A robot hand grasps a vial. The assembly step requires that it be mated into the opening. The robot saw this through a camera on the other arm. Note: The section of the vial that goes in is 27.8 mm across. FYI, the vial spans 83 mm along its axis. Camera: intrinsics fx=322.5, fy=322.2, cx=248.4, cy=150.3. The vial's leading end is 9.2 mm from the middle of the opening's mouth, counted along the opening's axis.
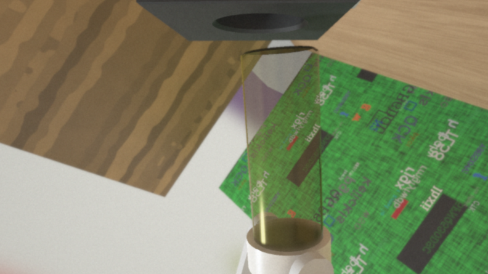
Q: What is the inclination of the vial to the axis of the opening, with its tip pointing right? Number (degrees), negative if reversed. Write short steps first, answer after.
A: Tip at (278, 50)
50 mm back along its center line: (285, 184)
If it were straight, that would be at (276, 185)
The difference has a component of 8.7 px right
At about 2.6 px/mm, that's 8.7 / 2.6 = 3.3 mm
Its back end leans asin(3.3 / 50) = 4° that way, so its tip points left
=> -4

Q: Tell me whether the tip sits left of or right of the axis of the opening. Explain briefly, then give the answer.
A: Tip at (278, 50), opening at (259, 24)
Gap along the axis ≈ 9.2 mm
Pushed straight in, it lands at (279, 23)
Its miss has a component of 19.5 px right
Scale that way ≈ 2.81 px/mm
Offset = 19.5 / 2.81 = 6.9 mm
=> right

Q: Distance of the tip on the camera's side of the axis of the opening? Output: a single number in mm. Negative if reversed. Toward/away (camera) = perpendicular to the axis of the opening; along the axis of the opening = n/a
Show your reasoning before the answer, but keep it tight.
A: Tip at (278, 50), opening at (259, 24)
Gap along the axis ≈ 9.2 mm
Pushed straight in, it lands at (279, 23)
Its miss has a component of 1.0 px towards the camera
Scale that way ≈ 0.59 px/mm
Offset = 1.0 / 0.59 = 1.7 mm
=> 1.7

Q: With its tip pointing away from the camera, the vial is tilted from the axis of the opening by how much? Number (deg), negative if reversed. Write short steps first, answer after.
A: Tip at (278, 50)
50 mm back along its center line: (285, 184)
If it were straight, that would be at (276, 185)
The difference has a component of 0.9 px away from the camera
At about 0.73 px/mm, that's 0.9 / 0.73 = 1.2 mm
Its back end leans asin(1.2 / 50) = 1° that way, so its tip points towards the camera
=> -1

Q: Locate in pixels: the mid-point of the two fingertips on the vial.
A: (289, 232)

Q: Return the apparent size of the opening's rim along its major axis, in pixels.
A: 88 px

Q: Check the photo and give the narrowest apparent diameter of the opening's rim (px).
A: 19 px

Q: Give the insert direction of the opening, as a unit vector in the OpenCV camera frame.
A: [0.00, -0.98, -0.17]

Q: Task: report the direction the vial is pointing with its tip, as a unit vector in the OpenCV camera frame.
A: [-0.07, -0.98, -0.19]

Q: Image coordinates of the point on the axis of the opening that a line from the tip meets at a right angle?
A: (259, 51)
